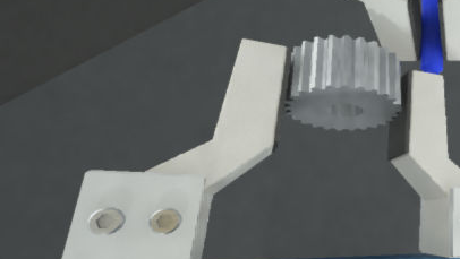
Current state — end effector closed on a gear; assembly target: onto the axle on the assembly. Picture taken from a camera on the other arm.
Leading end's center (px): (346, 65)
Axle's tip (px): (431, 73)
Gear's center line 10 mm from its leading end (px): (345, 98)
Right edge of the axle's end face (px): (438, 73)
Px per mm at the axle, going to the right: 3.3
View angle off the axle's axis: 67 deg
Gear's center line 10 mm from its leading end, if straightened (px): (343, 100)
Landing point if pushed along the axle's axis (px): (347, 56)
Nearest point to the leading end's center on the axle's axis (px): (431, 81)
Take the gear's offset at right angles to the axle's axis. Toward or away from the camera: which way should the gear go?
Away from the camera
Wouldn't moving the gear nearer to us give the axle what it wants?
No
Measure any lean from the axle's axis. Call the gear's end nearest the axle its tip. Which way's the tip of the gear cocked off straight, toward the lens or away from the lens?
Away
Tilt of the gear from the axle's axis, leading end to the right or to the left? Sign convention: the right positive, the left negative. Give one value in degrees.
-3
